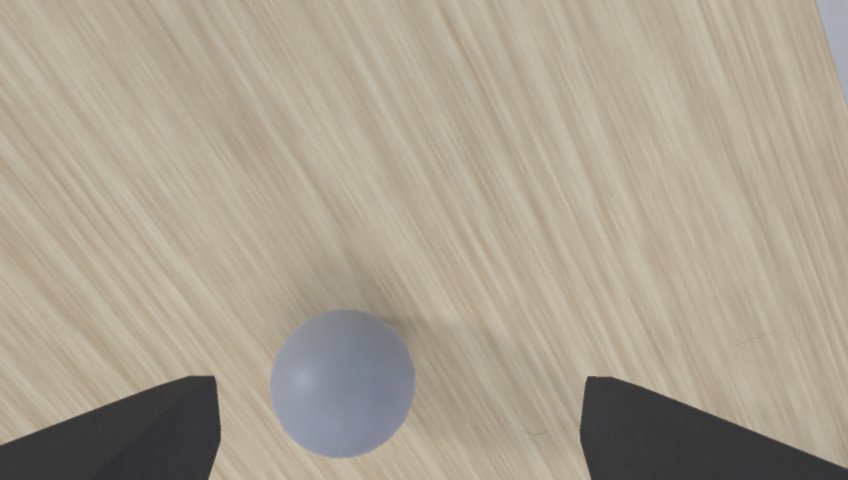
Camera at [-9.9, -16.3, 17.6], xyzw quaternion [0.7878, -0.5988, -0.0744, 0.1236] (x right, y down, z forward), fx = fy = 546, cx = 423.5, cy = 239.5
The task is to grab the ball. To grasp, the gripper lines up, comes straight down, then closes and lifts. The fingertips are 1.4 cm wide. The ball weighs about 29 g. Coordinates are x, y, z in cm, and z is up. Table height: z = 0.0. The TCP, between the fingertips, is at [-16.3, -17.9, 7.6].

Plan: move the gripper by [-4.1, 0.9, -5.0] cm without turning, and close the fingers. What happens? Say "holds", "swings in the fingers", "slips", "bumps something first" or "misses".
holds

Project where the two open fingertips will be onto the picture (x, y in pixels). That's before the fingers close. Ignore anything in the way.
[218, 419] and [461, 419]

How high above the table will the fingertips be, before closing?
2.6 cm
